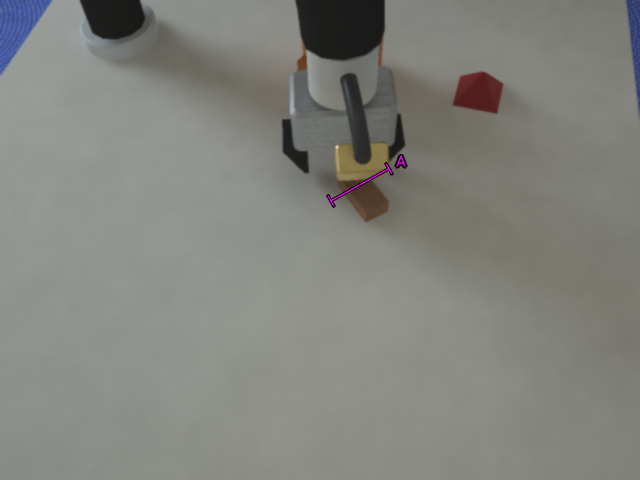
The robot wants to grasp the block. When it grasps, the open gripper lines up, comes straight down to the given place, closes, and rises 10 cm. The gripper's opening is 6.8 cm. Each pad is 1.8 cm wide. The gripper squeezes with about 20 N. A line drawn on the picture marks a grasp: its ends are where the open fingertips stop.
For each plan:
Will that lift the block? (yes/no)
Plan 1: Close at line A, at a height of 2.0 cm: no
